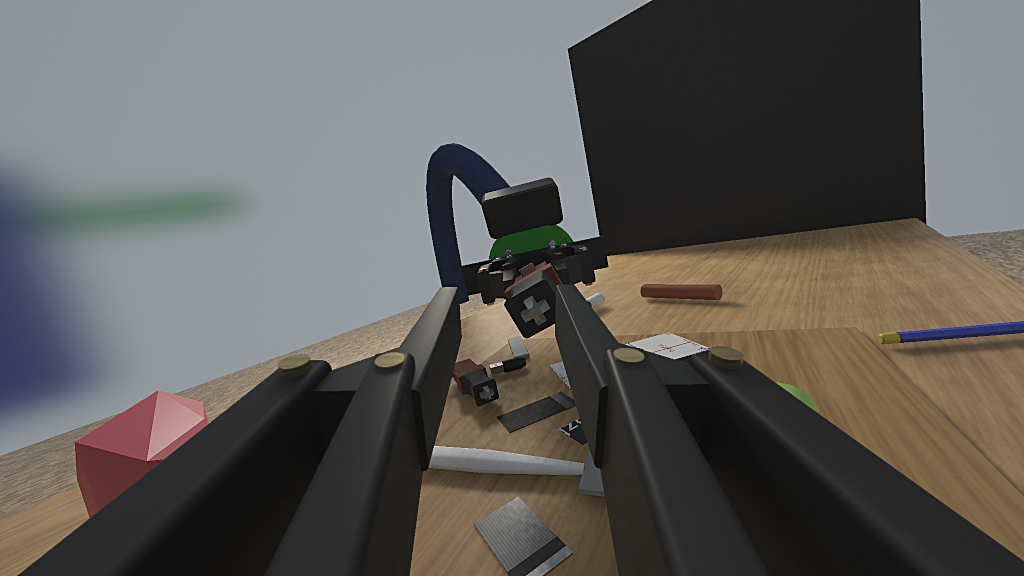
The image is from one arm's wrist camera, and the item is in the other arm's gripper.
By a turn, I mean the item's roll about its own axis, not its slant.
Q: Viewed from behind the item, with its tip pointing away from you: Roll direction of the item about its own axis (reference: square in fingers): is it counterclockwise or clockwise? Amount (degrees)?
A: 19.1° clockwise
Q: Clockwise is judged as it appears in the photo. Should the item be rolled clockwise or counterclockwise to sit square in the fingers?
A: clockwise
